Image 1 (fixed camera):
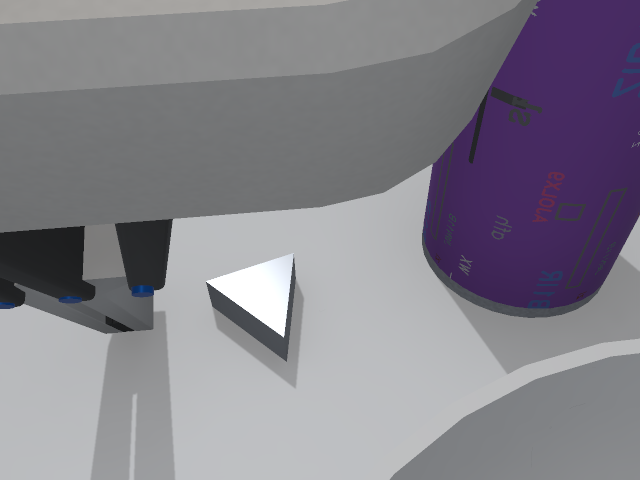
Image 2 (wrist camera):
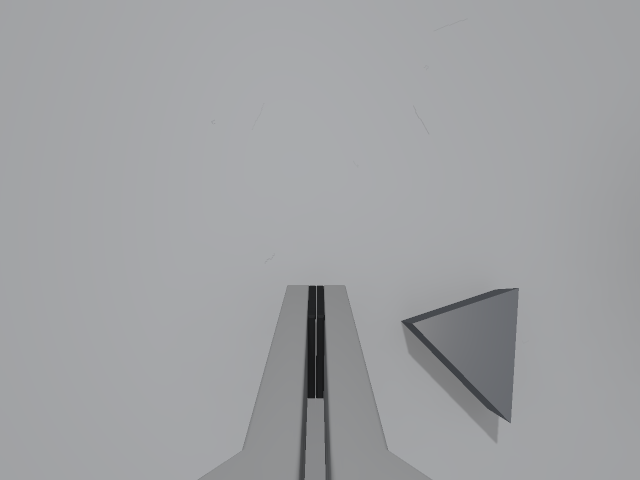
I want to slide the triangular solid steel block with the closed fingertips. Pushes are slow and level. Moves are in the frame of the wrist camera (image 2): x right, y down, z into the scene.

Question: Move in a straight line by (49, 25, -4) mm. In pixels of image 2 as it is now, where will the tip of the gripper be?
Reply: (500, 419)

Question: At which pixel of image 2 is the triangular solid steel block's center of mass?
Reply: (470, 340)

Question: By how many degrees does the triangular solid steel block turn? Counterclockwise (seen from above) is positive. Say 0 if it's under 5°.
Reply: 14
